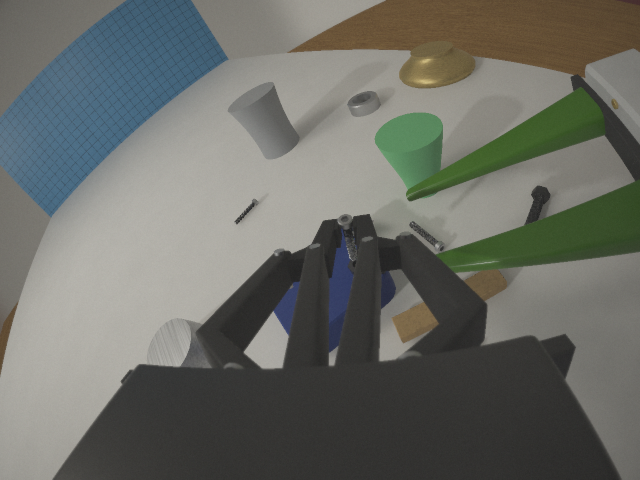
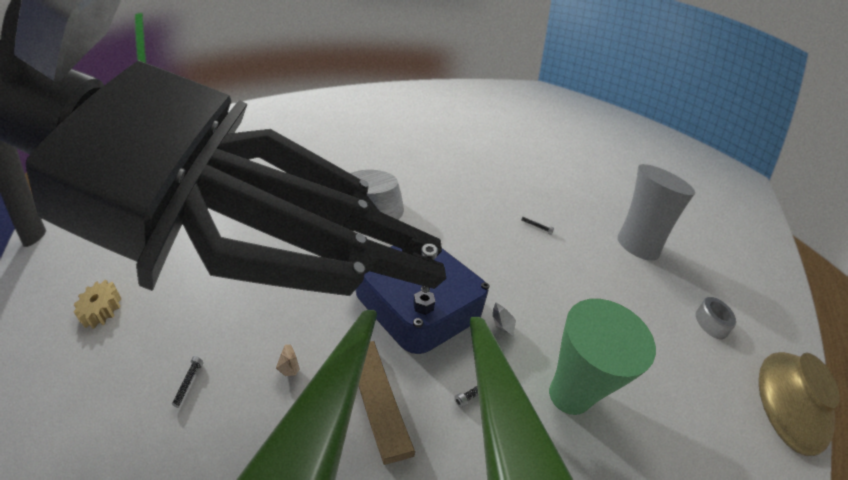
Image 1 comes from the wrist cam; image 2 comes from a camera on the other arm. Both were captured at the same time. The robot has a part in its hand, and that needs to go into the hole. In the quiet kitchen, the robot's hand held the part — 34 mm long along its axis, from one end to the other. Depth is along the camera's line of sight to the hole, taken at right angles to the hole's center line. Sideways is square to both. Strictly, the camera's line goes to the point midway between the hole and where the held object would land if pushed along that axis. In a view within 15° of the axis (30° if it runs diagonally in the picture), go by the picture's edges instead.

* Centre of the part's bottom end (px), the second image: [425, 289]
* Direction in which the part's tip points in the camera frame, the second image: [-0.05, 0.67, 0.74]
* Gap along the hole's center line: 6.6 mm
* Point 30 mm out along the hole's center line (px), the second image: [430, 255]
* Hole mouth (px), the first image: [357, 263]
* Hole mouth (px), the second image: [424, 297]
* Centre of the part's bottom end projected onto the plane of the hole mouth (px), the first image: [357, 263]
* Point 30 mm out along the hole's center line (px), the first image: [338, 232]
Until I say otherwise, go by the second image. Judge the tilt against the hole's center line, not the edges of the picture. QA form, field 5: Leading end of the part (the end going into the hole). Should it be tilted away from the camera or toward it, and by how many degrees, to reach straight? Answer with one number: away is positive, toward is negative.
-13°
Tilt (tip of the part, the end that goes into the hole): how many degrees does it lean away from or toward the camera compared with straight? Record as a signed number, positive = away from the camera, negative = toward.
13°
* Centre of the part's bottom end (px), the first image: [353, 257]
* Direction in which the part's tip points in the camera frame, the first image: [0.20, 0.63, 0.75]
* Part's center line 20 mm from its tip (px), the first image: [348, 236]
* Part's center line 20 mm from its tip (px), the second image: [427, 267]
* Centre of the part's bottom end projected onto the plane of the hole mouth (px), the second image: [424, 298]
